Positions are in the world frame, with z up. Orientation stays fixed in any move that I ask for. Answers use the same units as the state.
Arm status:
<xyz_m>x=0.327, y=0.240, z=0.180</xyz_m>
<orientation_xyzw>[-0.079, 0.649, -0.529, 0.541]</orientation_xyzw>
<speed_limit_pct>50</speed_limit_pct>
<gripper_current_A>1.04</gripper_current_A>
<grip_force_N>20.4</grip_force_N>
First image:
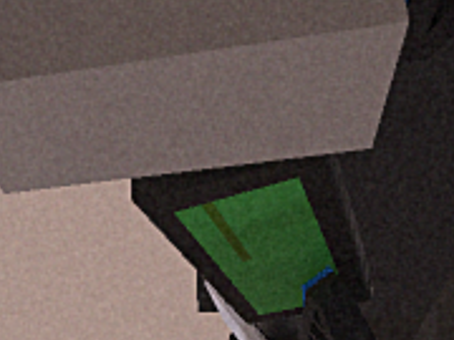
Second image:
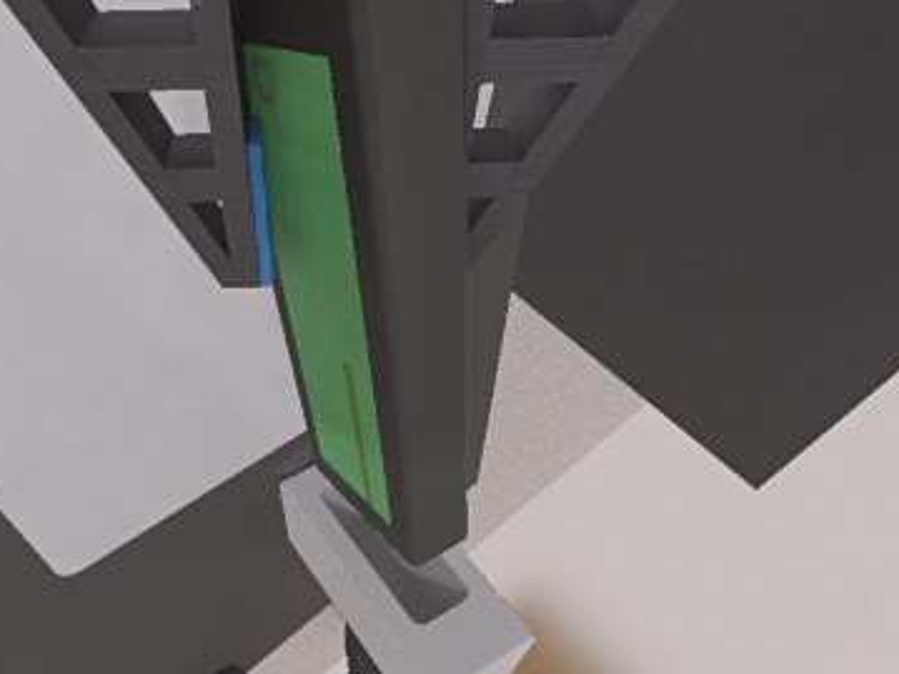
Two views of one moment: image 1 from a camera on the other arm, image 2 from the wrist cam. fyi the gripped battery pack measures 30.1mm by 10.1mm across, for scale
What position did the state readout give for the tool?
x=0.327, y=0.240, z=0.180
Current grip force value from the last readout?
20.4 N
